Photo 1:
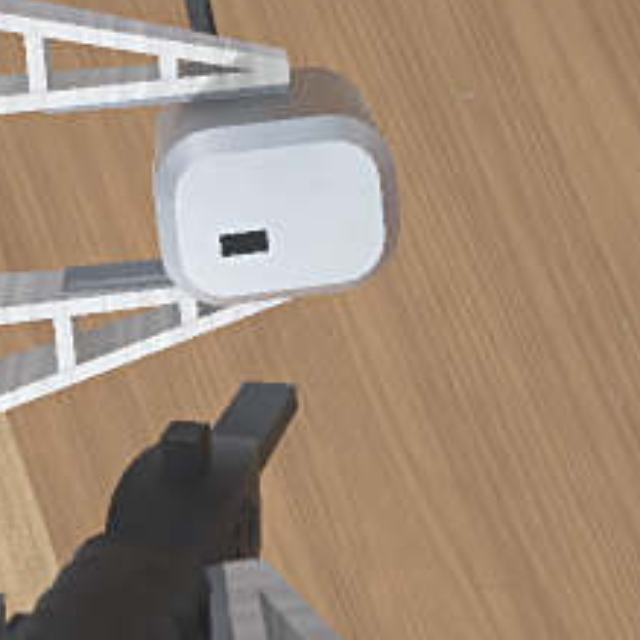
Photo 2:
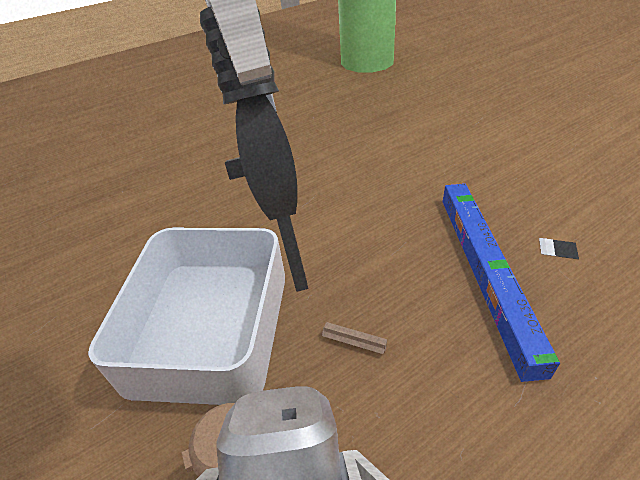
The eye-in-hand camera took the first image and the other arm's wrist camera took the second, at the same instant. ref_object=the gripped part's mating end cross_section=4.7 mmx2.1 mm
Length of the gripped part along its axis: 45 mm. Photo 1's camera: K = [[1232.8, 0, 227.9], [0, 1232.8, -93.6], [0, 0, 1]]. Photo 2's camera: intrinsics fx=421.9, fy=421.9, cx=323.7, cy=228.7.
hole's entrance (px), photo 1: (244, 243)
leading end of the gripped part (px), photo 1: (271, 394)
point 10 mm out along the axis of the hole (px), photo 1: (251, 288)
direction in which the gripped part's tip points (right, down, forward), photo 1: [0.29, -0.02, 0.96]
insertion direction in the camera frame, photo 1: [-0.06, -0.16, 0.98]
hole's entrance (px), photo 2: (288, 414)
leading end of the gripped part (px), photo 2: (301, 285)
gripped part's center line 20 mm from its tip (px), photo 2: (272, 175)
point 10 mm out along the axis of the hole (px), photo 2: (283, 355)
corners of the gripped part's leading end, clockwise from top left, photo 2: (295, 281), (306, 278), (308, 289), (296, 292)
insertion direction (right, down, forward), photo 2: [0.09, 0.99, -0.05]
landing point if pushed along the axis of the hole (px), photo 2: (313, 409)
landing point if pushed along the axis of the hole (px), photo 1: (252, 280)

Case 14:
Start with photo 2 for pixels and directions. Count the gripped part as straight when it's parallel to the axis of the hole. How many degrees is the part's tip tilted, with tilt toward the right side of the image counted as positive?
9.5°

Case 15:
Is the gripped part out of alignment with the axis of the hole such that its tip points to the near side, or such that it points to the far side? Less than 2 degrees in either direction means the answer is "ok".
far side

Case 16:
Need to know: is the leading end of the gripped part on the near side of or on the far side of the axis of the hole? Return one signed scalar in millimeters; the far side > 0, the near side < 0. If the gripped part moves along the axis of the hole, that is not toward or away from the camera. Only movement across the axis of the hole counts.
0.5

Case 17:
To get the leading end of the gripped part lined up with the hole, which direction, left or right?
left

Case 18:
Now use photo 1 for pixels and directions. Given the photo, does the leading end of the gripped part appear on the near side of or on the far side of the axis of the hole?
far side

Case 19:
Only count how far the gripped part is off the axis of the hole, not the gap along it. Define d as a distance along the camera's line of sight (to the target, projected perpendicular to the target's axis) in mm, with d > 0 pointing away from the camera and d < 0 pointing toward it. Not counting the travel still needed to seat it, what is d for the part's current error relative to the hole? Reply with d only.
4.2

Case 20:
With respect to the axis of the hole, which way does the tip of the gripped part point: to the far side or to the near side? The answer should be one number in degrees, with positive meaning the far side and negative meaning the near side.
11.2

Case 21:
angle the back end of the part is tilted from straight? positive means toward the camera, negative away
+11.2°
